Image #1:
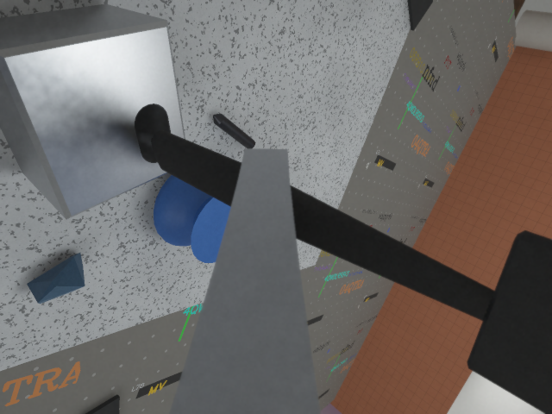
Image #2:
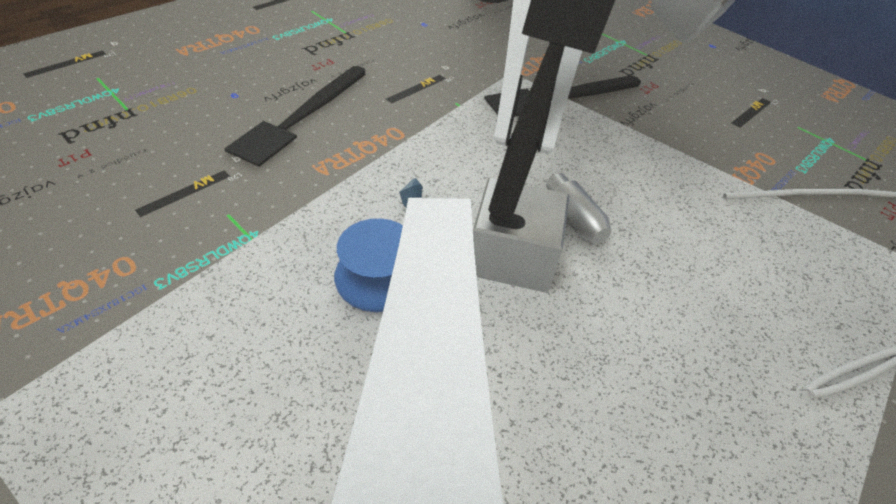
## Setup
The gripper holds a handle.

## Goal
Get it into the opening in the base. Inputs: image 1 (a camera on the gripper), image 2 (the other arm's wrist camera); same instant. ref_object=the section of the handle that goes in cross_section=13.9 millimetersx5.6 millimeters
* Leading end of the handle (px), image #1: [157, 147]
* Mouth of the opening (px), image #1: [154, 134]
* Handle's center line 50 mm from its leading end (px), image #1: [267, 200]
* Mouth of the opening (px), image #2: [507, 219]
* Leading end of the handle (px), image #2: [499, 217]
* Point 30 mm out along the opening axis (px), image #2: [516, 176]
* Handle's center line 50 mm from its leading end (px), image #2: [524, 142]
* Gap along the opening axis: 0.6 mm
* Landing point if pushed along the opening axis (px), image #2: [498, 217]
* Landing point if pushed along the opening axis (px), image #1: [156, 147]
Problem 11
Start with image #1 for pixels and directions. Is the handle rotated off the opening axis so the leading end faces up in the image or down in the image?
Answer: Down
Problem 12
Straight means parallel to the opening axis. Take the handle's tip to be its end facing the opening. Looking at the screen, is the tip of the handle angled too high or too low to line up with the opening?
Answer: Too low
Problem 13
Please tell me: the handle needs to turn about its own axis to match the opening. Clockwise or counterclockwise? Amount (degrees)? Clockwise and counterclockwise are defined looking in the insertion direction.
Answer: 0°
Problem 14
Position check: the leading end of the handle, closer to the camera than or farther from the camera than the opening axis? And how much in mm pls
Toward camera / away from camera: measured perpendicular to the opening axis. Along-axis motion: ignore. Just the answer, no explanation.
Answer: Farther, 3.3 mm
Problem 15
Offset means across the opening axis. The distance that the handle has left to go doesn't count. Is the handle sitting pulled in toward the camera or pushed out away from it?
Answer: Pushed out away from the camera, 3.3 mm.
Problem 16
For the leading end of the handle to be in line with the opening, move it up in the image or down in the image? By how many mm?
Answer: Up, 3.2 mm
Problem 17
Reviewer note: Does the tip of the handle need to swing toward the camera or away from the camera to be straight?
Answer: The tip needs to swing 4° toward the camera.
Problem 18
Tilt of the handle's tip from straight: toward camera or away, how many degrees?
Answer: Away, 4°
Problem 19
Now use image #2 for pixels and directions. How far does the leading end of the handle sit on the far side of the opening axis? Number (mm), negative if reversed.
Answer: +0.3
